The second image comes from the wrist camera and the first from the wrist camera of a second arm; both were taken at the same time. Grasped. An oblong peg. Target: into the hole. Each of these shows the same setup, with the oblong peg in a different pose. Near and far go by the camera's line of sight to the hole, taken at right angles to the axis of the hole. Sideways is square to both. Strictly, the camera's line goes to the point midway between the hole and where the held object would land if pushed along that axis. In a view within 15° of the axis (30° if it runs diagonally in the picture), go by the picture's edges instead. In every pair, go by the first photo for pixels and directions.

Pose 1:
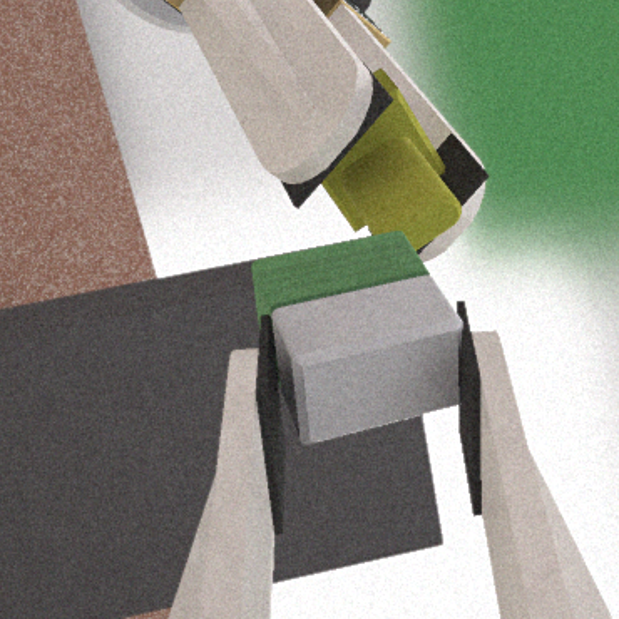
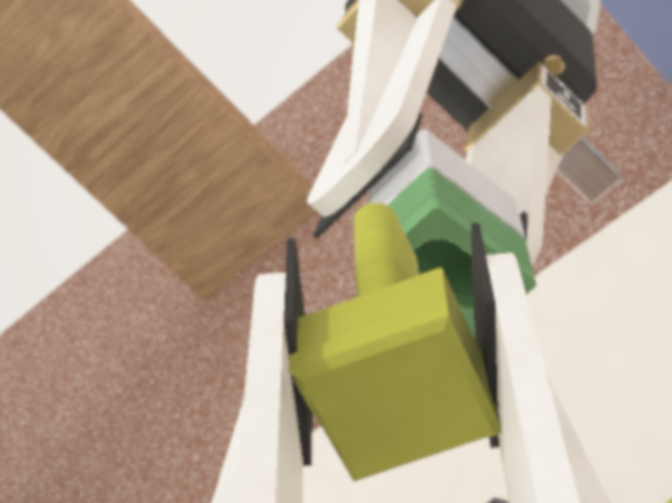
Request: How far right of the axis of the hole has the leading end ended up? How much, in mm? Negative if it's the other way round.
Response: +16
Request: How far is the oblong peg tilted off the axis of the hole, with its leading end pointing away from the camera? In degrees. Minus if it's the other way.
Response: 0
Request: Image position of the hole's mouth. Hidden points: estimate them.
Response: (332, 287)
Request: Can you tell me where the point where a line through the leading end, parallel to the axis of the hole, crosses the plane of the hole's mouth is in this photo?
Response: (440, 254)

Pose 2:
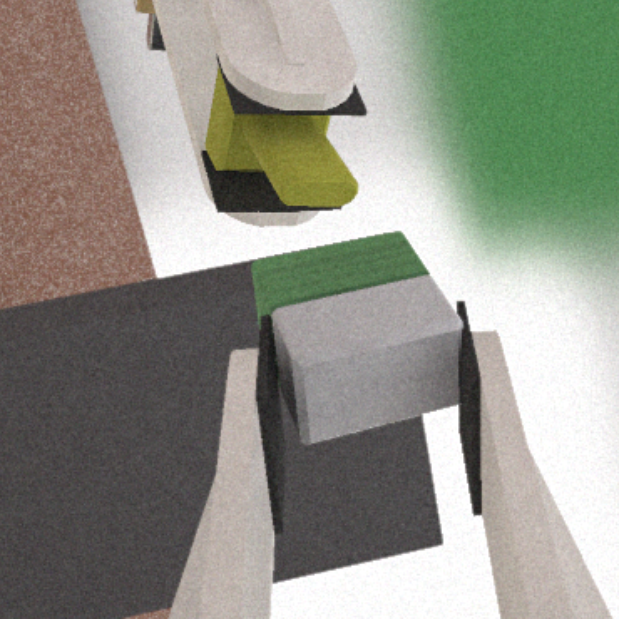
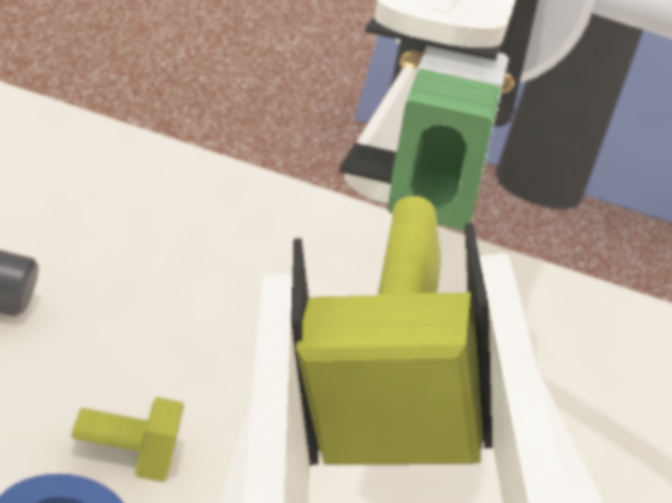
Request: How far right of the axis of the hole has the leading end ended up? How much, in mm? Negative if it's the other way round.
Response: +5
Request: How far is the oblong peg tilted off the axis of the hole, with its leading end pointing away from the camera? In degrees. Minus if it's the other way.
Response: +5
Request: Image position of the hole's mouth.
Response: (332, 287)
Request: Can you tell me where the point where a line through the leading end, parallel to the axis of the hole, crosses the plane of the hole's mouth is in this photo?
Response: (369, 276)

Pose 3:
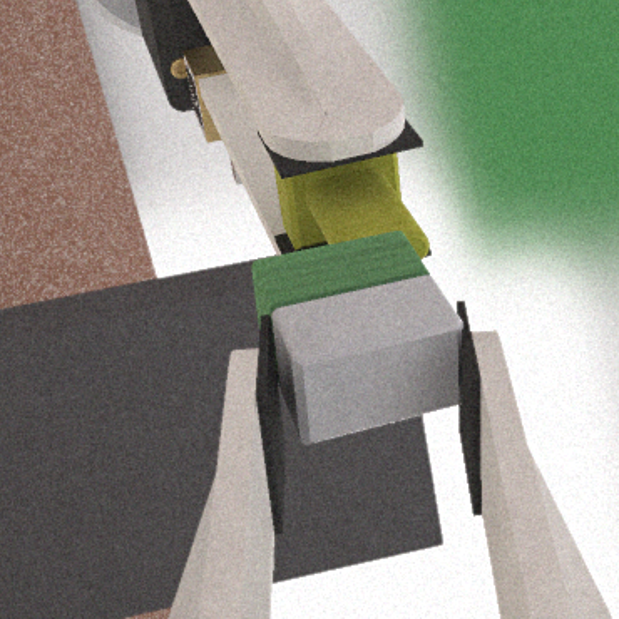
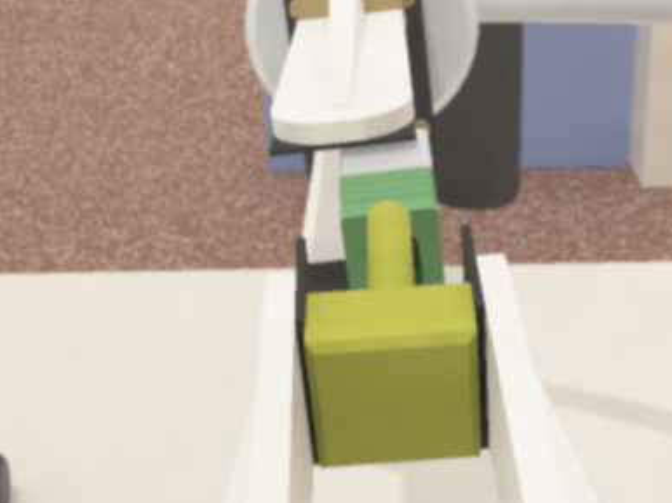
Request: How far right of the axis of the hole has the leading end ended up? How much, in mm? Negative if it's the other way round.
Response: +9
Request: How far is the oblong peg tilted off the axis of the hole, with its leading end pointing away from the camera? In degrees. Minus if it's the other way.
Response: -1
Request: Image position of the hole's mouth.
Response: (332, 287)
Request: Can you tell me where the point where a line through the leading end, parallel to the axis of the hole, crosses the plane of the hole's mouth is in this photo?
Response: (398, 273)
